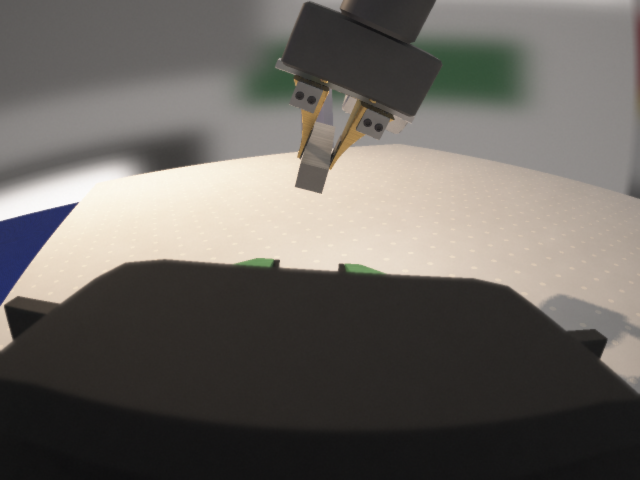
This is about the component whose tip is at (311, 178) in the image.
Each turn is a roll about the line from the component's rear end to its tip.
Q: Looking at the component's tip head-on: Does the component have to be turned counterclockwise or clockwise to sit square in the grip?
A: Clockwise
